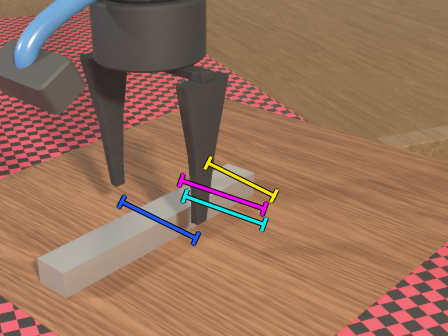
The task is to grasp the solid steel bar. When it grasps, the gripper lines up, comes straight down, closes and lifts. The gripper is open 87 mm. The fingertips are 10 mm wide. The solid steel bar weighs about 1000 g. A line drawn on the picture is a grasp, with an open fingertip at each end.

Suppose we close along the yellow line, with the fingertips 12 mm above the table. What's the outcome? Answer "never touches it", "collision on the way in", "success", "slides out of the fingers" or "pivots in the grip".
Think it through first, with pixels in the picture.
Open fingertips: (208, 162) and (274, 195)
Way in: clear.
The fingers overlap it by 9 mm from their tips.
Width at the pads: 30 mm
Once gripped, the pads press on it about 5° from head-on.
Weight: about 1000 g
Center of mass: (157, 222), 103 mm horizontally from the middle of where it's gripped
That's more twist than the pads can resist.
Answer: pivots in the grip
